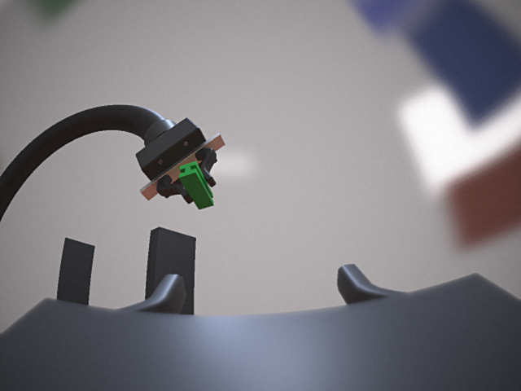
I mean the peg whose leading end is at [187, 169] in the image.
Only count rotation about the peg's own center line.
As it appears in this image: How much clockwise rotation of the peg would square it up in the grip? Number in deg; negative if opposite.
-24
